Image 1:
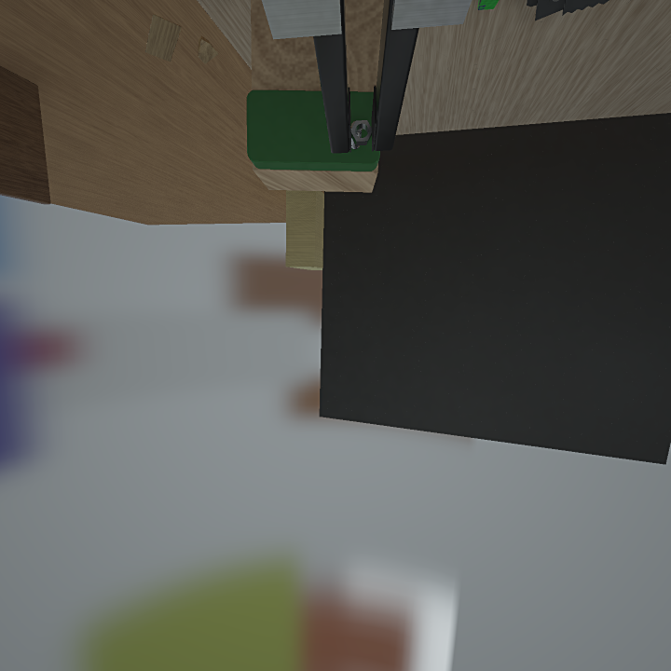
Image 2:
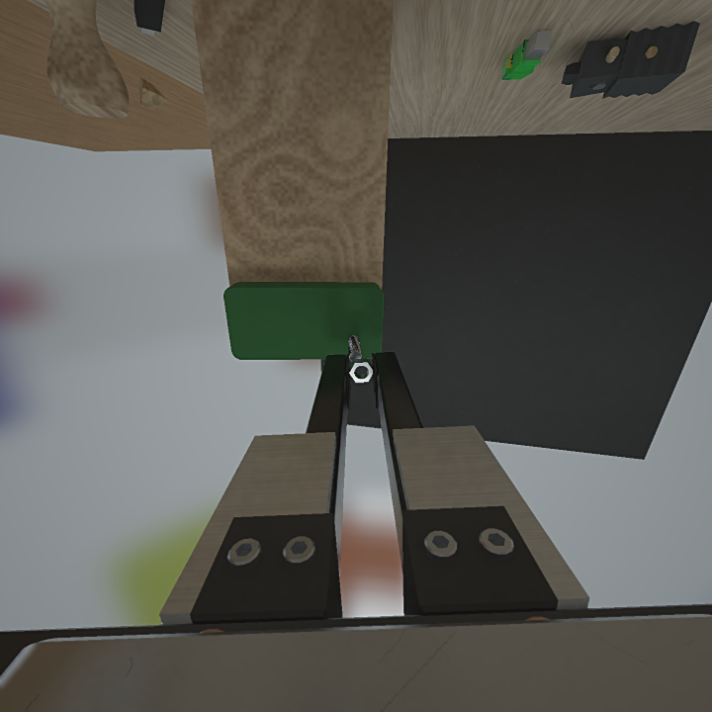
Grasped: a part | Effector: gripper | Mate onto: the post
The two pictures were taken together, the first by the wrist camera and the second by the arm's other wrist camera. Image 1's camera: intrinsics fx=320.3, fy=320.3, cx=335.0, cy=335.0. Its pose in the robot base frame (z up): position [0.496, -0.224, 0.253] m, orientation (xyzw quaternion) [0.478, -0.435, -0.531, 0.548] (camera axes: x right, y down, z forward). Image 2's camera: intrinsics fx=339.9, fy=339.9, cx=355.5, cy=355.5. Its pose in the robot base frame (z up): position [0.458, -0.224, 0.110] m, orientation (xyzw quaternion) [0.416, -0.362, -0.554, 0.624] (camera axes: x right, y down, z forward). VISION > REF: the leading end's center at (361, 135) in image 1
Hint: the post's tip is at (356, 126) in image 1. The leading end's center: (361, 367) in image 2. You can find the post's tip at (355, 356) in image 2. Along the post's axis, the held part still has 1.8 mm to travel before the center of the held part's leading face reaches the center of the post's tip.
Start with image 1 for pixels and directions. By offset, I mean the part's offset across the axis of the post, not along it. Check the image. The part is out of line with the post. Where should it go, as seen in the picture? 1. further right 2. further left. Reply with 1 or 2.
2
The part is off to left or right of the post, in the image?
Right
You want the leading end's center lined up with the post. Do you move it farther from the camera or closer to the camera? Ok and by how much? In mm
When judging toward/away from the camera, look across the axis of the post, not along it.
5 mm farther
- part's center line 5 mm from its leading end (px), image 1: (361, 130)
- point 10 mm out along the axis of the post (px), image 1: (357, 117)
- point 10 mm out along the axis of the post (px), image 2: (356, 365)
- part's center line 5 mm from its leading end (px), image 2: (361, 372)
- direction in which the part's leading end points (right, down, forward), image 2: [-0.04, -0.37, 0.93]
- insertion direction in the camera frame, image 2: [-0.04, -0.39, 0.92]
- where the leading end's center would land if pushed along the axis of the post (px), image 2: (360, 366)
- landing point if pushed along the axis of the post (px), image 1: (361, 137)
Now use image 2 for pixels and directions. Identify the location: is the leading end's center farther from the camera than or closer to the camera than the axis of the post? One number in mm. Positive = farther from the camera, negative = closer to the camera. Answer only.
5
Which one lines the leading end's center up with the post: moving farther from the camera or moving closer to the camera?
closer
